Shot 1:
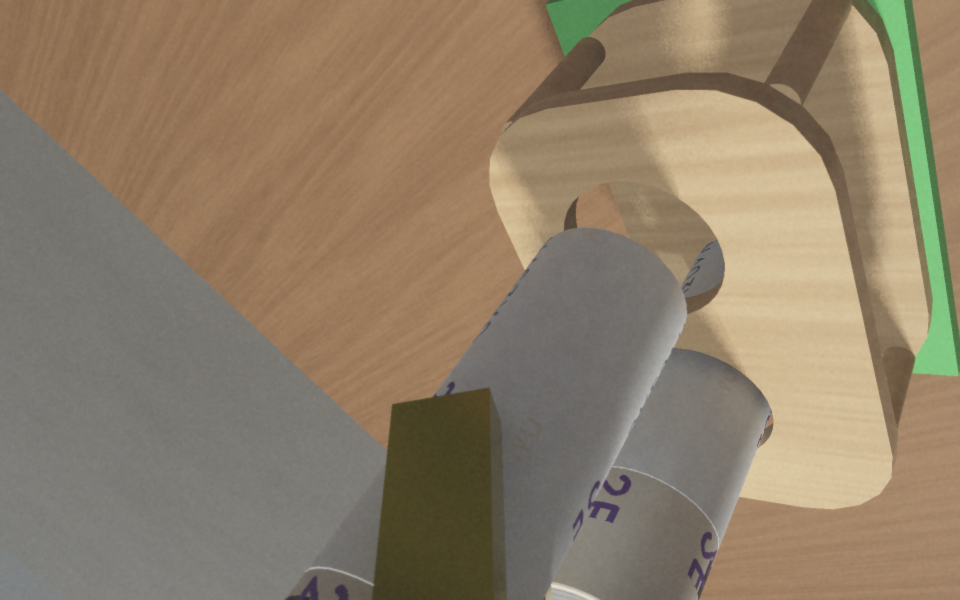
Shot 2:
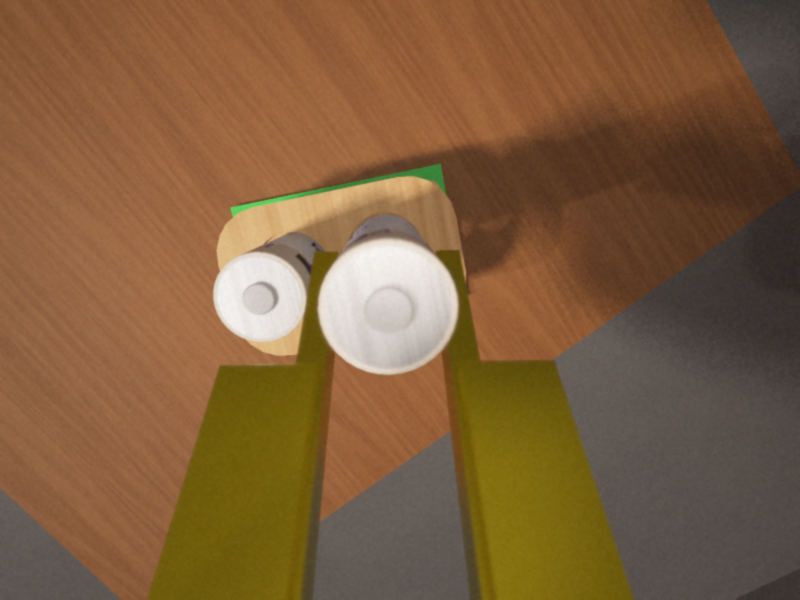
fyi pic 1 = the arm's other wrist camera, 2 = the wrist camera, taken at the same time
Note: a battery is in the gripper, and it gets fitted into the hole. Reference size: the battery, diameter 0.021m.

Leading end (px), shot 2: [386, 251]
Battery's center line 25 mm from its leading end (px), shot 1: [522, 432]

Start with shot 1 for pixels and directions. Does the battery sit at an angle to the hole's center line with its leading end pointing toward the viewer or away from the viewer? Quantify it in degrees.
0 degrees
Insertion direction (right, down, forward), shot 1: [0.49, -0.64, 0.60]
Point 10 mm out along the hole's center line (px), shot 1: [611, 299]
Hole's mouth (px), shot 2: [385, 250]
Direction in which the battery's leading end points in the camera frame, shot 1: [0.49, -0.64, 0.60]
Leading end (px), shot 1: [609, 291]
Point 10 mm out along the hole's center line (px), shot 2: [385, 254]
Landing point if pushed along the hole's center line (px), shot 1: [634, 250]
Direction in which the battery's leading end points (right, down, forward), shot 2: [-0.03, -0.22, 0.97]
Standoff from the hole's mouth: 8.7 mm
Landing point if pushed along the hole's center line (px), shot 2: [386, 247]
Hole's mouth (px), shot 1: [640, 252]

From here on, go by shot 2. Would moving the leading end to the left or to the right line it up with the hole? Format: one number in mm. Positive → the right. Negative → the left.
-0.3
